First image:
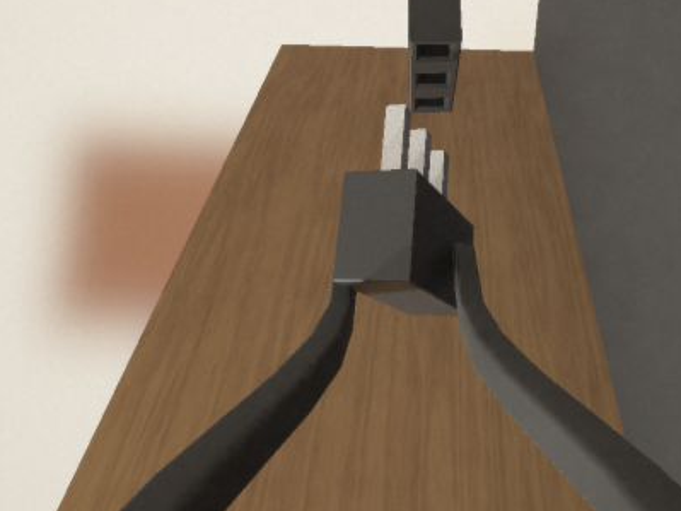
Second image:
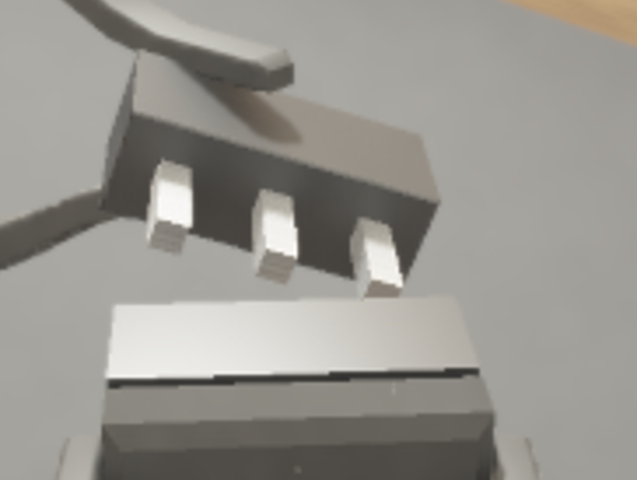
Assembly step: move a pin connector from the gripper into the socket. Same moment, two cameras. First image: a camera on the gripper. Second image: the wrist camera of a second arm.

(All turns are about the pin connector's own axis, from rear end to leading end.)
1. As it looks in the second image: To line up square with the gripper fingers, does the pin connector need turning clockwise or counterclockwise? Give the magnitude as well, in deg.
19 degrees counterclockwise
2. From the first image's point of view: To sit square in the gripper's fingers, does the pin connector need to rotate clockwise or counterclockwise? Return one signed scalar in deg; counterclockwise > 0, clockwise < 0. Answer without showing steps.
-19
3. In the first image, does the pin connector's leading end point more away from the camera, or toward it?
Away
